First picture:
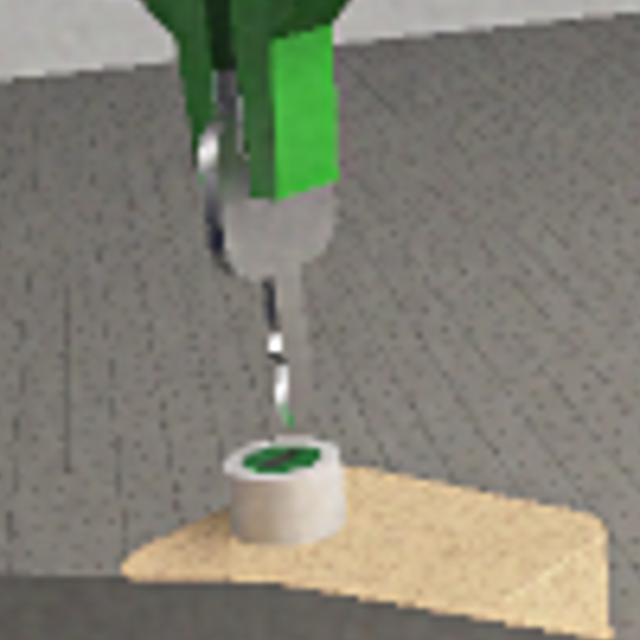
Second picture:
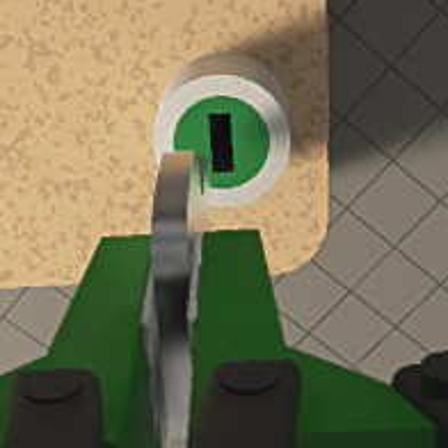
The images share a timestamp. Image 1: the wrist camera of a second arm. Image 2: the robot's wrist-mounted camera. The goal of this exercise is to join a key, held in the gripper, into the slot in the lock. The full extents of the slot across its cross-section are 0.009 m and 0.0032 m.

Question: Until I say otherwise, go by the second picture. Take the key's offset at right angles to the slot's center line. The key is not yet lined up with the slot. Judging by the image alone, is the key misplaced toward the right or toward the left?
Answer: Toward the left
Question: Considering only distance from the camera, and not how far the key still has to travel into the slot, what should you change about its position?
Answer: Move it closer to the camera
